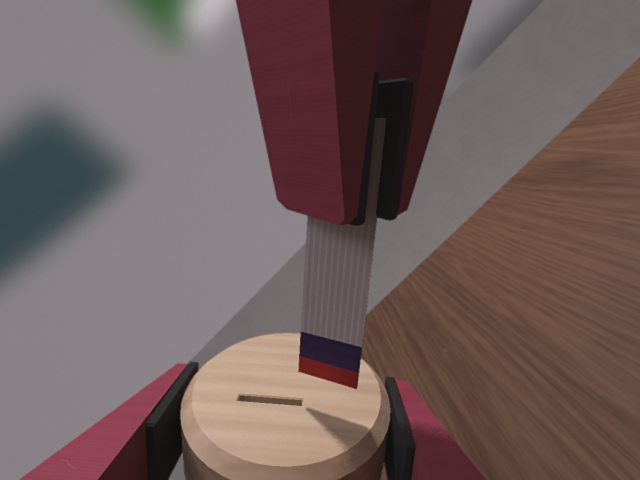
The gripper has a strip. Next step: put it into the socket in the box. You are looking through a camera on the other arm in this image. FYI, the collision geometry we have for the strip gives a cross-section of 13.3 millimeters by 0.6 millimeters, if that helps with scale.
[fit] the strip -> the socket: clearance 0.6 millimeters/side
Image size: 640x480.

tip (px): [327, 379]
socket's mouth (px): [270, 399]
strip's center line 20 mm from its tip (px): [334, 294]
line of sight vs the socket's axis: 49°
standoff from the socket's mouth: 0.007 m
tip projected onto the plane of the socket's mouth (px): [324, 408]
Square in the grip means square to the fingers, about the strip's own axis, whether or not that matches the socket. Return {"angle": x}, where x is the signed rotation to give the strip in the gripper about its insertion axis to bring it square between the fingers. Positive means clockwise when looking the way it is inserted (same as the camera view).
{"angle": 29}
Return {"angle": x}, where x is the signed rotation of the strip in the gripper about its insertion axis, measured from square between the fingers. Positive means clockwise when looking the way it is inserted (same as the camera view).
{"angle": -29}
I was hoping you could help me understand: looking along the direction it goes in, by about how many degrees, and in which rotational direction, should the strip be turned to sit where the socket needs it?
18° counterclockwise
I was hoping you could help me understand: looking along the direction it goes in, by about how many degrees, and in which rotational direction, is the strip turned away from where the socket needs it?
18° clockwise
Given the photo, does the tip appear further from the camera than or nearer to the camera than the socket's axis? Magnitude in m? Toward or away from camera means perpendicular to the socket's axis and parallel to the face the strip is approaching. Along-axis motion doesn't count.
0.002 m nearer
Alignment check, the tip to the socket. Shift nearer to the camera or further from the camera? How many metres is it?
0.002 m further
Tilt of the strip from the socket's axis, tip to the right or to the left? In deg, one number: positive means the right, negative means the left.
0
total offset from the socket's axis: 0.012 m
